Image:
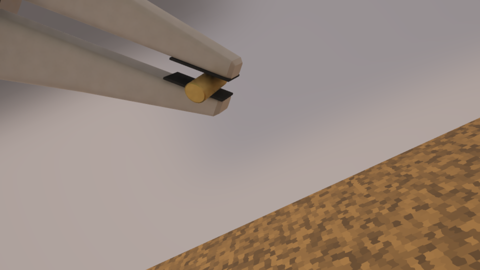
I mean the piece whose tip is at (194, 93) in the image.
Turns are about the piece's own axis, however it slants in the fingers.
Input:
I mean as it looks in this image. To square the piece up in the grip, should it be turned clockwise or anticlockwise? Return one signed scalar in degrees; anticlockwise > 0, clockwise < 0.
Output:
21
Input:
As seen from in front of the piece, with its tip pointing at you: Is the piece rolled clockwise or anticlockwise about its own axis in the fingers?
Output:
clockwise
